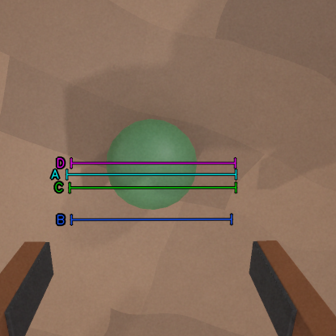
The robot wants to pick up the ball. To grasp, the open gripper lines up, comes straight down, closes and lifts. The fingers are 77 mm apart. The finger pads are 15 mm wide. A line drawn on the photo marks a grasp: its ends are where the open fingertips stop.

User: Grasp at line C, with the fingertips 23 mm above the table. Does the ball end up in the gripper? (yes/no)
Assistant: yes
